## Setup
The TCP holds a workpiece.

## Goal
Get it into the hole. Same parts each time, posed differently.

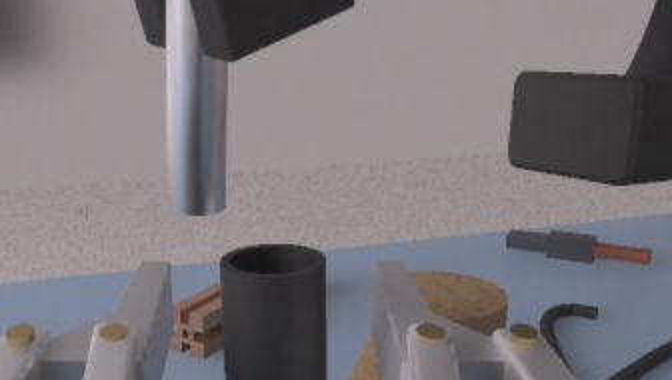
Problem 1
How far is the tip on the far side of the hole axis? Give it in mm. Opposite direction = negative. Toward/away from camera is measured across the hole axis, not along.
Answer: -4.6
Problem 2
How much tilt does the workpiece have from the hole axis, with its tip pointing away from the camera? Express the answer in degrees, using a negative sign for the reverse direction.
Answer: 5
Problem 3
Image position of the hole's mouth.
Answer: [272, 259]
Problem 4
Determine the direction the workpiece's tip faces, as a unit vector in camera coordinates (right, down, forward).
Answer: [-0.04, 0.96, 0.27]

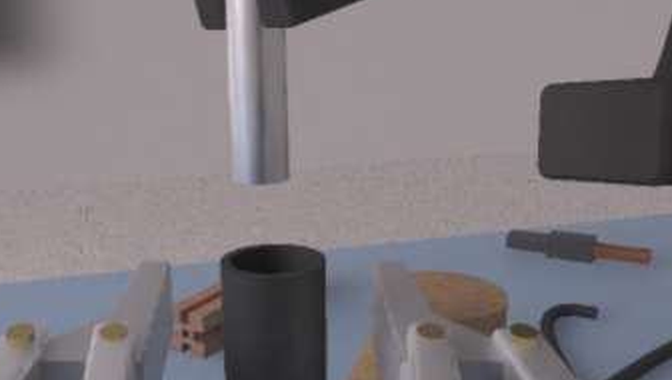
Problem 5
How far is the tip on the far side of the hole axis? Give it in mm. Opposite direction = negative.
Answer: -1.2
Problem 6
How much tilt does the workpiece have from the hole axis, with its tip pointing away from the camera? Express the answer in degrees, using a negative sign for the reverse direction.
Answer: 0
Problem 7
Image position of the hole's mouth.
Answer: [272, 259]
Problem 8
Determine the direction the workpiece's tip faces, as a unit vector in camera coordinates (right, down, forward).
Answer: [0.03, 0.98, 0.20]

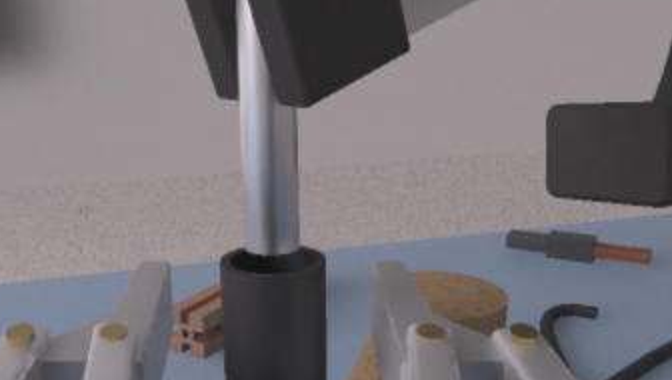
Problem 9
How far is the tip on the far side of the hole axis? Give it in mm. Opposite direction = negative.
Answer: 0.0
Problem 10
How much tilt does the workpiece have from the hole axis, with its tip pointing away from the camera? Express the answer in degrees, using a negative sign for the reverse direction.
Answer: 0
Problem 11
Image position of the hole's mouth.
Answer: [272, 259]
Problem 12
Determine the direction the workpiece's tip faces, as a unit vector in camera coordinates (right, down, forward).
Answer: [0.03, 0.98, 0.20]

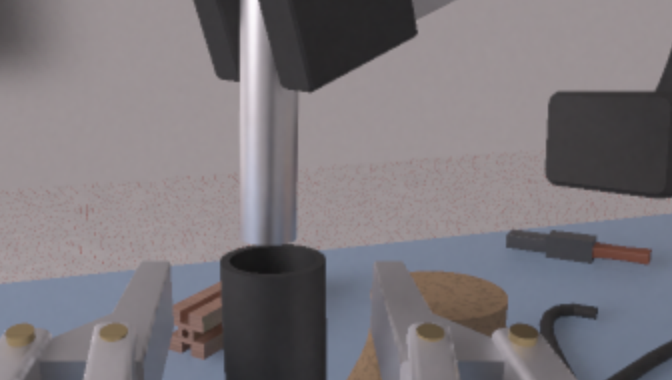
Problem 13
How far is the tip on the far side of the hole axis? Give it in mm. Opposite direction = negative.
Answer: -4.3
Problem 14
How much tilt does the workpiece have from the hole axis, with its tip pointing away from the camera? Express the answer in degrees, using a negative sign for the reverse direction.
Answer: -4
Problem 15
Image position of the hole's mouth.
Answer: [272, 259]
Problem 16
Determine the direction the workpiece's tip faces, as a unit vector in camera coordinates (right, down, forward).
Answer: [-0.01, 0.99, 0.14]

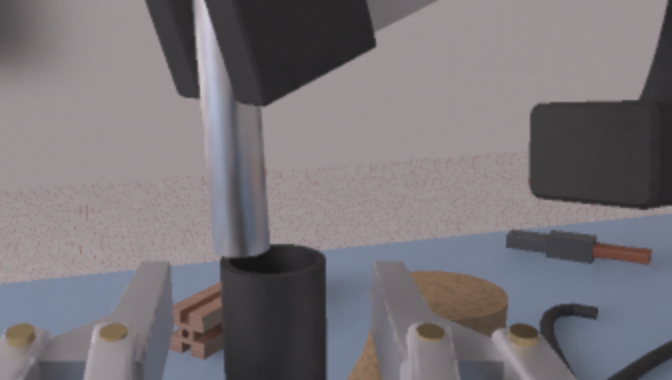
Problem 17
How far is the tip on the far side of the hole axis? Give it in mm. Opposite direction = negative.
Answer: -3.9
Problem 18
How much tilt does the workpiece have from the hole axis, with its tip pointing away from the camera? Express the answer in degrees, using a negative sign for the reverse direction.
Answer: 1
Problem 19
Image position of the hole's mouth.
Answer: [272, 259]
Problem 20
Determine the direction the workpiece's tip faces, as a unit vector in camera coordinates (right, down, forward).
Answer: [0.06, 0.97, 0.22]
